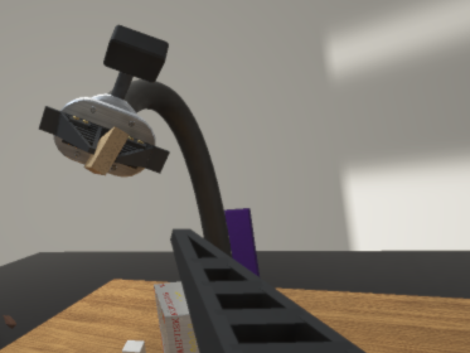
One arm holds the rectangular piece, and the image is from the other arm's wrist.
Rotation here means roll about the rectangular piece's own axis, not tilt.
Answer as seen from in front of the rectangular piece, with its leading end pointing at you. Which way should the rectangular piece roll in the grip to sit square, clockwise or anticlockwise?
anticlockwise

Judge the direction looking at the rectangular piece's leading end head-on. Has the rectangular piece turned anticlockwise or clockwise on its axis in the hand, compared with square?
clockwise
